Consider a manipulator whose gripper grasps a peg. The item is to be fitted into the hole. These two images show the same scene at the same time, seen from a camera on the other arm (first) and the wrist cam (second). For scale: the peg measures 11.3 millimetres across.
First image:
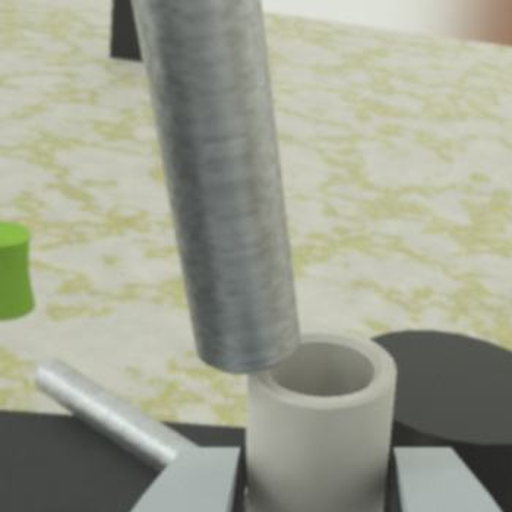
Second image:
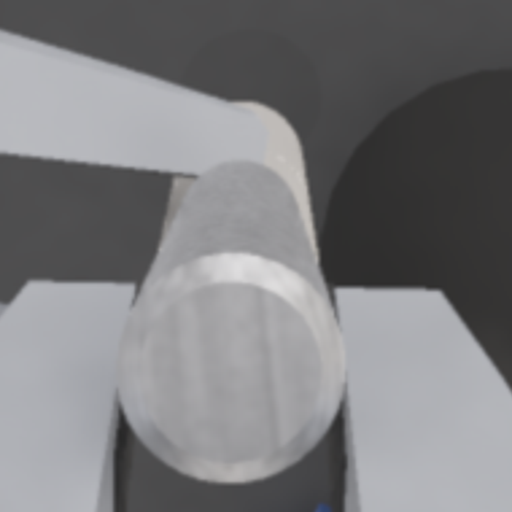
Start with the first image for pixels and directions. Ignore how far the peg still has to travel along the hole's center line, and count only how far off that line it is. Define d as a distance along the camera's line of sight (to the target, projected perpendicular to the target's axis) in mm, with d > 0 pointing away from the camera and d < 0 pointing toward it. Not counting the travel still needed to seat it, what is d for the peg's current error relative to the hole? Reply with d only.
-0.9

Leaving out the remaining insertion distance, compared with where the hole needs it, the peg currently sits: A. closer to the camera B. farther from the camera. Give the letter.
A

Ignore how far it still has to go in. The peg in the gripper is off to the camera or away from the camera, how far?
To the camera, 0.9 mm.

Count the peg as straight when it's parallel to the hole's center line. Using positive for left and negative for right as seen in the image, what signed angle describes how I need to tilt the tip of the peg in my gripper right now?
7.6°

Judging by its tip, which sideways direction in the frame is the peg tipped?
Right

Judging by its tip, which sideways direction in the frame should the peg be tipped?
Left

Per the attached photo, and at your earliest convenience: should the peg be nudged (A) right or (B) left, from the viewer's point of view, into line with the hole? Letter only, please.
A

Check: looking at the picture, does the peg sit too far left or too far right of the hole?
Too far left
